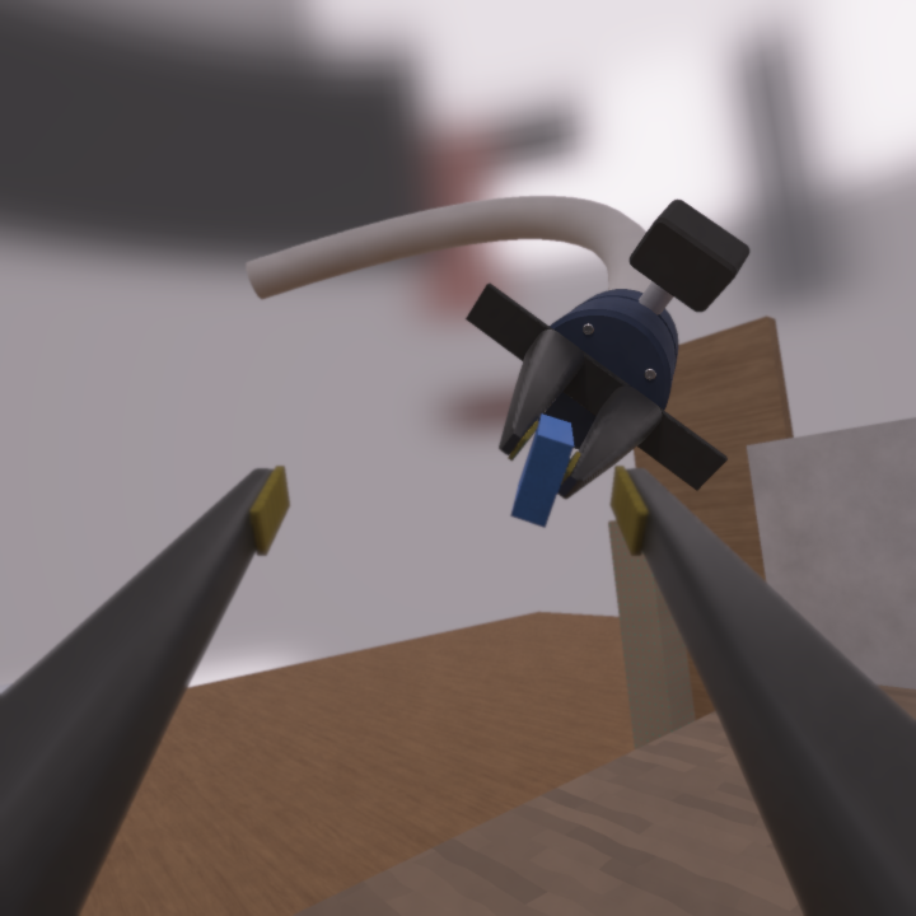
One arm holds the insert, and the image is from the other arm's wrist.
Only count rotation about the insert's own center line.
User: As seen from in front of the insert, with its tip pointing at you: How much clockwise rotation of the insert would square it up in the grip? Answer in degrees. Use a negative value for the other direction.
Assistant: +19
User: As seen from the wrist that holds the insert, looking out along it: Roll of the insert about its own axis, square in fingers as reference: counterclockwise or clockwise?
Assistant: clockwise
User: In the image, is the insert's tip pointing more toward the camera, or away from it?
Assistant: toward
